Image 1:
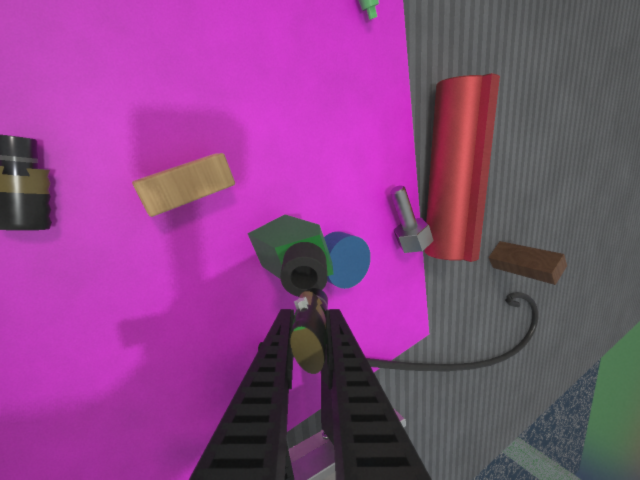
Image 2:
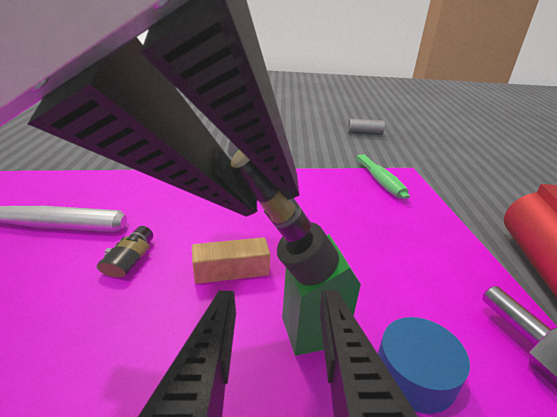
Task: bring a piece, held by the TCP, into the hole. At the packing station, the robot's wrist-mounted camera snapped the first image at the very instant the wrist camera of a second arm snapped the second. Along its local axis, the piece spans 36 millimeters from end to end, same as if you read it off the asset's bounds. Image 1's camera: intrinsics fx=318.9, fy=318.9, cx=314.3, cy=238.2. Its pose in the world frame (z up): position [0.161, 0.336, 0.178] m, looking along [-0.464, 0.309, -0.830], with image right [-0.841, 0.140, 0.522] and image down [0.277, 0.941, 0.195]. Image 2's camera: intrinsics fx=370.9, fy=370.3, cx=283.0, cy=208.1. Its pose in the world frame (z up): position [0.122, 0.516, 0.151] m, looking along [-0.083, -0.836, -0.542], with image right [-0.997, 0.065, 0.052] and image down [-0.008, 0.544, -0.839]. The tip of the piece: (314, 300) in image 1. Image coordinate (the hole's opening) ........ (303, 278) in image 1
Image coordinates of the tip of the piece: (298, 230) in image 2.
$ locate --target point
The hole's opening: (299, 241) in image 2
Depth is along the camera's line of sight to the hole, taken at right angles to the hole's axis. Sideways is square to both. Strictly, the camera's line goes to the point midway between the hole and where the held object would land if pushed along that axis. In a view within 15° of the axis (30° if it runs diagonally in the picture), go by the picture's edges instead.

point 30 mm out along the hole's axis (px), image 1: (301, 320)
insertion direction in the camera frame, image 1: [-0.01, -0.41, 0.91]
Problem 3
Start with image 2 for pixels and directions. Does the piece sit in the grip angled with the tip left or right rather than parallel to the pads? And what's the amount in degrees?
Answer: right, 4°
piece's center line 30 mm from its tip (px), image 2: (253, 170)
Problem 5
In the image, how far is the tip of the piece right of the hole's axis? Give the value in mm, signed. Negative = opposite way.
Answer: +2
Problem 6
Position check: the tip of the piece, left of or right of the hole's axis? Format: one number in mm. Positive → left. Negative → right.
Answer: -2
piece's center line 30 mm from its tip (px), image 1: (308, 339)
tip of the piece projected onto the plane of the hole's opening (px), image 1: (314, 286)
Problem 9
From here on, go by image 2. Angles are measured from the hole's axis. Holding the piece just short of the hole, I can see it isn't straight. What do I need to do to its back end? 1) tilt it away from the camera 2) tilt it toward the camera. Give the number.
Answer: 2
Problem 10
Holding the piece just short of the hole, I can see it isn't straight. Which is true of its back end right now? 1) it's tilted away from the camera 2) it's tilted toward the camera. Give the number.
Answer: 1
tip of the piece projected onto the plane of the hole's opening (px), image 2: (310, 246)
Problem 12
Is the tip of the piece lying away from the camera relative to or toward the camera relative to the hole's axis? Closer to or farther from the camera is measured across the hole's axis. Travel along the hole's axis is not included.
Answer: toward
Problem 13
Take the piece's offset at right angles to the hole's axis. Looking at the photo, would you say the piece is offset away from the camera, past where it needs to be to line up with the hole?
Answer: No
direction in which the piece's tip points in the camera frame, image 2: [0.53, 0.72, 0.44]
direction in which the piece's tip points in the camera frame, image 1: [0.06, -0.27, 0.96]
